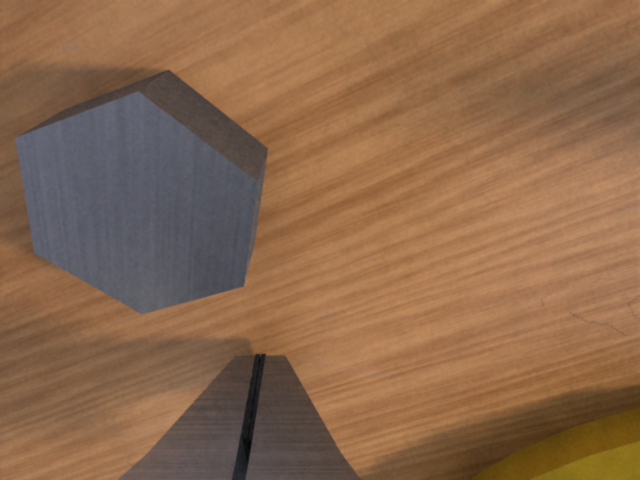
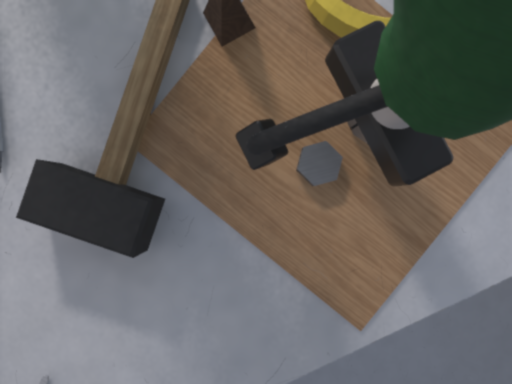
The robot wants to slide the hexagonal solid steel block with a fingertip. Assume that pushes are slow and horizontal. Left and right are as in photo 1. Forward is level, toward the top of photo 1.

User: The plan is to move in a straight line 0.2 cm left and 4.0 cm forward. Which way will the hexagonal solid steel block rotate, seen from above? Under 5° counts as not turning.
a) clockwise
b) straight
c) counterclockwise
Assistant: c

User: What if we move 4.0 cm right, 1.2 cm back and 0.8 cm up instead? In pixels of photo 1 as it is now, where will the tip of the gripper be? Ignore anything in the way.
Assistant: (430, 439)
